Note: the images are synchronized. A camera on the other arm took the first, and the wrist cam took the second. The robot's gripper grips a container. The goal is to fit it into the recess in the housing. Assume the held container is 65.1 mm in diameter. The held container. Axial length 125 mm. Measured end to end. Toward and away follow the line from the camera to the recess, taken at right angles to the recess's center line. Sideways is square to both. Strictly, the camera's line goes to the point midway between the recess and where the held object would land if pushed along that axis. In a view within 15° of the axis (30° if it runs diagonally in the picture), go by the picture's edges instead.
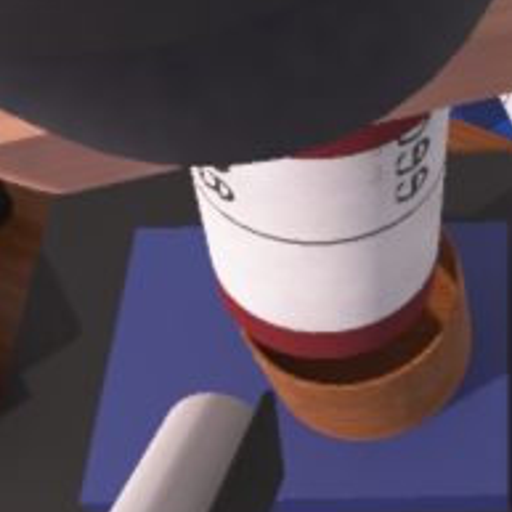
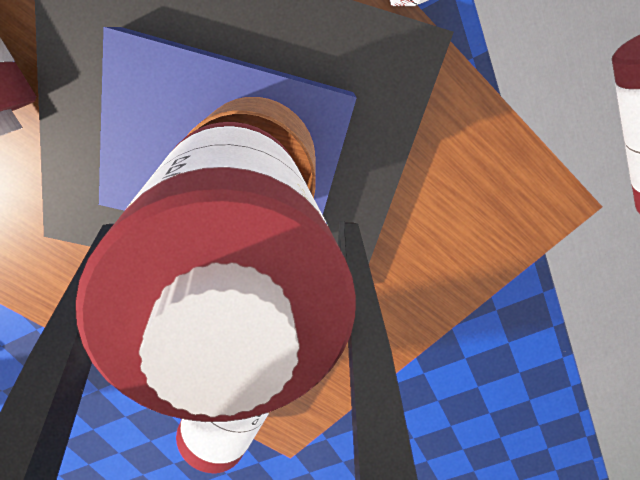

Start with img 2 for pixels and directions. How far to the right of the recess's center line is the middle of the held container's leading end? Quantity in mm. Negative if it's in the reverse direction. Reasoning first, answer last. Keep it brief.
Leading end at [233, 190], recess at [245, 183]
Gap along the axis ≈ 11.9 mm
Pushed straight in, it lands at [237, 182]
Its miss has a component of 7.6 px left
Scale that way ≈ 2.01 px/mm
Offset = 7.6 / 2.01 = 3.8 mm
Answer: -3.8

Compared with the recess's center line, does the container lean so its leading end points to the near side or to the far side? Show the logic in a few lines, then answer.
Leading end at [233, 190]
50 mm back along its center line: [230, 227]
If it were straight, that would be at [210, 236]
The difference has a component of 15.2 px to the near side
At about 2.35 px/mm, that's 15.2 / 2.35 = 6.5 mm
Its back end leans asin(6.5 / 50) = 7° that way, so its leading end points to the far side
Answer: Far side

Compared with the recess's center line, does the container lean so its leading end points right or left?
Left
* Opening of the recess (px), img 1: [348, 283]
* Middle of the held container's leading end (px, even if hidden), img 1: [328, 268]
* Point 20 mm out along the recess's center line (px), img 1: [337, 253]
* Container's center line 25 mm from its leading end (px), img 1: [325, 219]
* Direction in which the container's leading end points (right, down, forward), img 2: [-0.17, -0.39, 0.91]
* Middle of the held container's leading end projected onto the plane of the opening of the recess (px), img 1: [335, 286]
